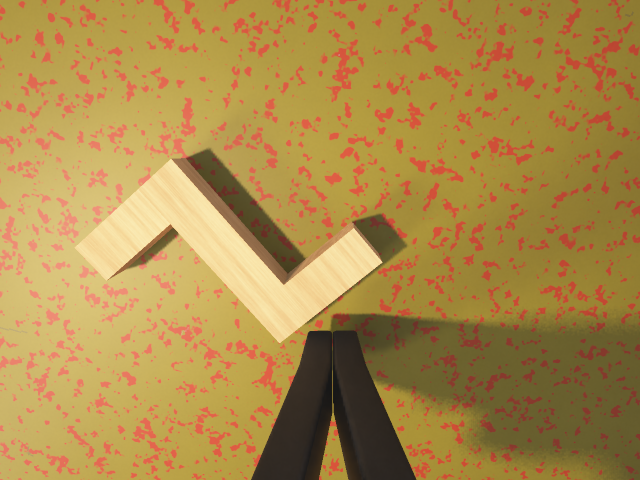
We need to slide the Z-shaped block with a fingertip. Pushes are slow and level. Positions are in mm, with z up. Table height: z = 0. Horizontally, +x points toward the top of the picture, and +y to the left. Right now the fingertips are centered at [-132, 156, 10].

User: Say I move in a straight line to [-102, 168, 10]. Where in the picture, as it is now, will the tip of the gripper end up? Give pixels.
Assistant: [297, 278]

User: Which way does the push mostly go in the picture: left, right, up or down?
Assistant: up

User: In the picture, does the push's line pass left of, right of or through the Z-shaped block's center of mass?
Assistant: Right of it

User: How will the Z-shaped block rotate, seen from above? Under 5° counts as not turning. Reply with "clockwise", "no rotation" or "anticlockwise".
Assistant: anticlockwise
